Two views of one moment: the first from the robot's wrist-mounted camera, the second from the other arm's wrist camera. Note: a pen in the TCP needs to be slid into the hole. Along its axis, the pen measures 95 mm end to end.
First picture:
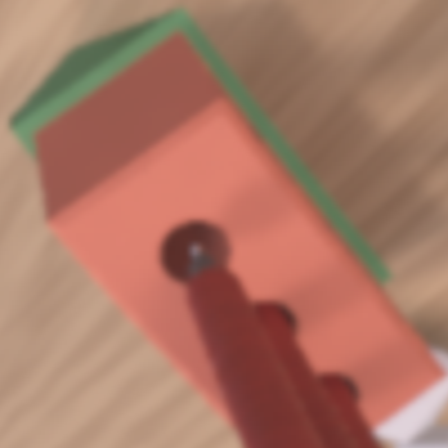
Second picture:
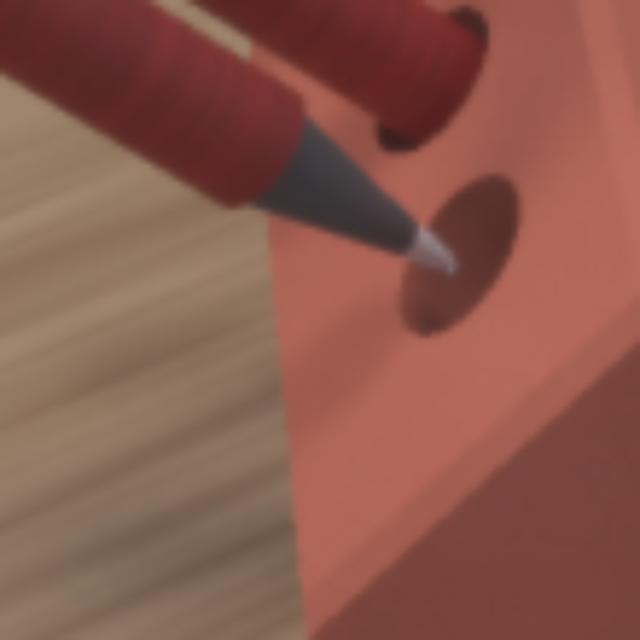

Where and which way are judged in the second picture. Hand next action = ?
It's lined up and straight, so slide it straight in.
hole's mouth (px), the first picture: (195, 253)
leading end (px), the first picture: (195, 248)
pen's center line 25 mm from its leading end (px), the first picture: (228, 326)
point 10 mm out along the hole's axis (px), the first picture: (207, 282)
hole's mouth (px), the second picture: (459, 254)
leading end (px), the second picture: (452, 267)
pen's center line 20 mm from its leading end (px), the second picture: (192, 107)
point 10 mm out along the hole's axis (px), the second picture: (332, 177)
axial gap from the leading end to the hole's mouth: 0.2 mm
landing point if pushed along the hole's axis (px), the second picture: (454, 268)
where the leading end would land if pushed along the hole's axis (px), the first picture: (195, 247)
